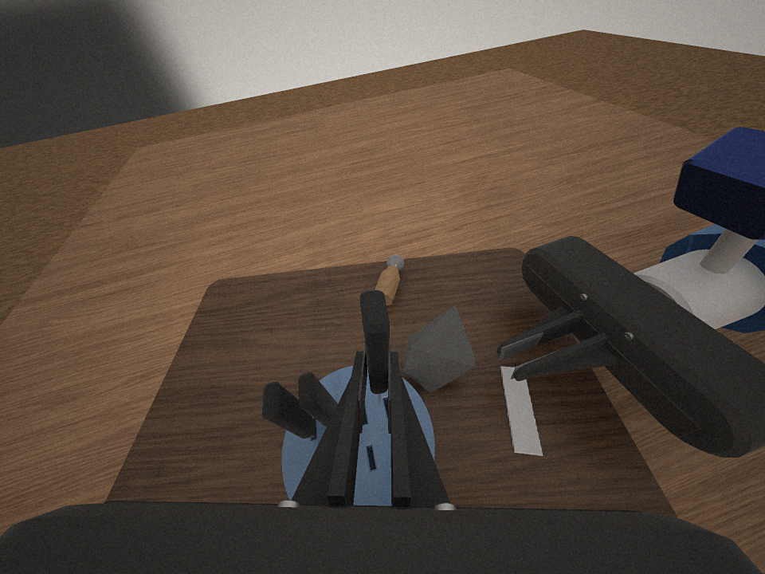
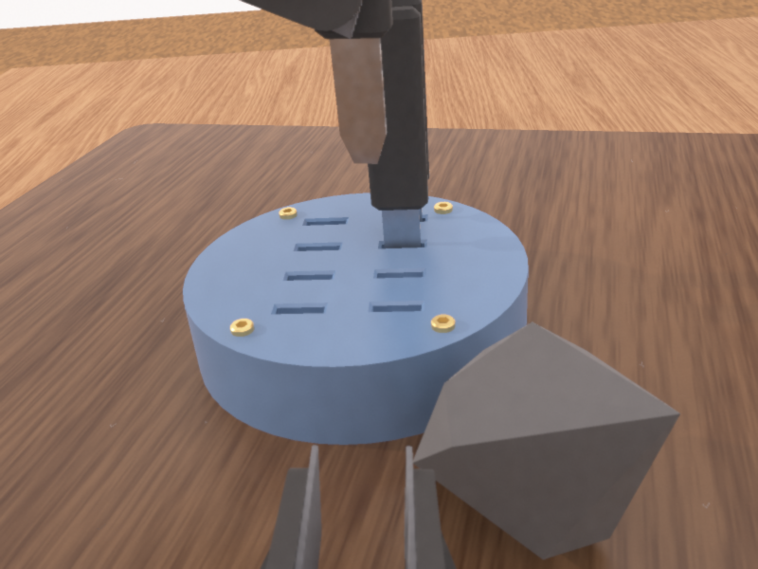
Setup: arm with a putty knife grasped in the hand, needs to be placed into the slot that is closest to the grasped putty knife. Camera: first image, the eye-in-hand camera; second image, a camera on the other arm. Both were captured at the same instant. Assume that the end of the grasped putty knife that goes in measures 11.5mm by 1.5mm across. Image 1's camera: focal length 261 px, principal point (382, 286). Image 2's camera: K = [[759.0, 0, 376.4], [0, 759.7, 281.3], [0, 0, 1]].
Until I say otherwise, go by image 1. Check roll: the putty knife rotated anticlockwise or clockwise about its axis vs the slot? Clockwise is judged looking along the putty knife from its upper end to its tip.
clockwise
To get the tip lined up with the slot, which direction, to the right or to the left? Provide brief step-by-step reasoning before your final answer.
Tip at (378, 398), slot at (387, 406)
Gap along the axis ≈ 41.0 mm
Pushed straight in, it lands at (385, 415)
Its miss has a component of 2.5 px to the left
Scale that way ≈ 1.39 px/mm
Offset = 2.5 / 1.39 = 1.8 mm
=> right
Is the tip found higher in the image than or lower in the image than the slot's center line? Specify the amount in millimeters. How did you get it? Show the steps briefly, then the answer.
Tip at (378, 398), slot at (387, 406)
Gap along the axis ≈ 41.0 mm
Pushed straight in, it lands at (385, 415)
Its miss has a component of 9.0 px toward the bottom of the picture
Scale that way ≈ 1.5 px/mm
Offset = 9.0 / 1.5 = 6.0 mm
=> lower, 6.0 mm
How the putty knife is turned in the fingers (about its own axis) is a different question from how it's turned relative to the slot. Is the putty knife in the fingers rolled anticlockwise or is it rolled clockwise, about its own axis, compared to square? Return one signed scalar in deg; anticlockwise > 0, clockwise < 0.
9
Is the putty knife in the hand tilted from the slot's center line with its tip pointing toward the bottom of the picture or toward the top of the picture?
down
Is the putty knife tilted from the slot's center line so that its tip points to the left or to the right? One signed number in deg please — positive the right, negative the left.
-5
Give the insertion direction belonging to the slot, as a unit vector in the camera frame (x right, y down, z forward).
[0.10, 0.63, 0.77]
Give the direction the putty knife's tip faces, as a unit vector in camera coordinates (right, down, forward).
[0.01, 0.65, 0.76]
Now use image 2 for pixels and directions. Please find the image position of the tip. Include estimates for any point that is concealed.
(365, 163)
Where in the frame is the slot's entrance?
(396, 306)
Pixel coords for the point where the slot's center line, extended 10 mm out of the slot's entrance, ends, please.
(394, 275)
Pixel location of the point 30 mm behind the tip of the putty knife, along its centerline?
(355, 45)
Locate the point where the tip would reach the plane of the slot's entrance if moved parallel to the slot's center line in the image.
(377, 300)
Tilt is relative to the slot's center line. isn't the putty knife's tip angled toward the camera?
no
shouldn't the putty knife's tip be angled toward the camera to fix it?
yes
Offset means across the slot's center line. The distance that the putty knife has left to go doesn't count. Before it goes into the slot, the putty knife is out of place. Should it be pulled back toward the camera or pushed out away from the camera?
Pulled back
